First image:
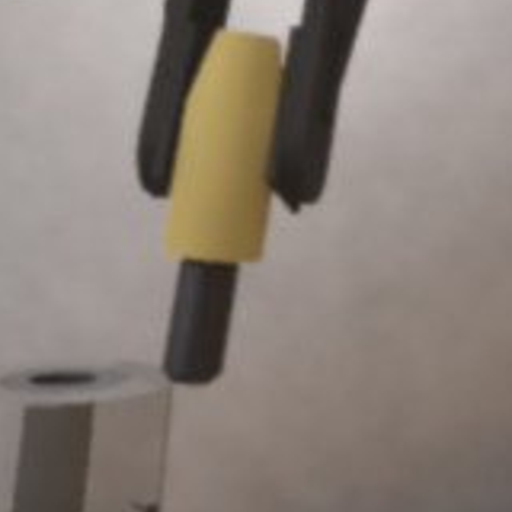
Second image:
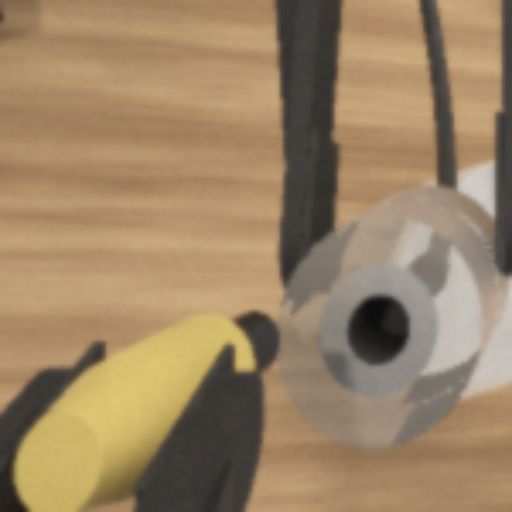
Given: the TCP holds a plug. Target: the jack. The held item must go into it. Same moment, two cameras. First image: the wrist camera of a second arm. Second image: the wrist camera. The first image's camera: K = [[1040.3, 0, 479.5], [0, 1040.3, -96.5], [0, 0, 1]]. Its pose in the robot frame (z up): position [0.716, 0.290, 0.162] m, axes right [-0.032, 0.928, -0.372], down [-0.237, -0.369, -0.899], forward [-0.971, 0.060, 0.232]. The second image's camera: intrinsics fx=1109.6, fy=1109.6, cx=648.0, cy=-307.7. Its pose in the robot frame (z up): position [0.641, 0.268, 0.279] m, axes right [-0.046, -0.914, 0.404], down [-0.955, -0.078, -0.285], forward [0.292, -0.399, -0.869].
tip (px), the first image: (190, 380)
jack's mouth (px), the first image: (63, 379)
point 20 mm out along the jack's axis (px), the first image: (90, 153)
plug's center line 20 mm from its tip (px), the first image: (228, 155)
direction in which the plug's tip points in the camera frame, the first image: [-0.12, 0.97, -0.23]
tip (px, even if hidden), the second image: (255, 341)
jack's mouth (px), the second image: (378, 329)
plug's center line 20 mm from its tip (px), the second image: (146, 409)
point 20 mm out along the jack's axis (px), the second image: (319, 395)
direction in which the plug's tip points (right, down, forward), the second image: [0.08, 0.29, 0.95]
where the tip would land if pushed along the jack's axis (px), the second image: (256, 340)
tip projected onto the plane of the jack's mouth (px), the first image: (190, 383)
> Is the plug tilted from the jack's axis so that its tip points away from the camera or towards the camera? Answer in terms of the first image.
away
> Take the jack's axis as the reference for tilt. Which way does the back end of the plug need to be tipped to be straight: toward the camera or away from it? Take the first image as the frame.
The back end needs to be tipped away from the camera.
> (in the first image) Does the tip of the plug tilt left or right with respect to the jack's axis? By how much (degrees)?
5 degrees left
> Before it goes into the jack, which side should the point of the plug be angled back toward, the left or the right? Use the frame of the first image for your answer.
It should be angled back toward the right.
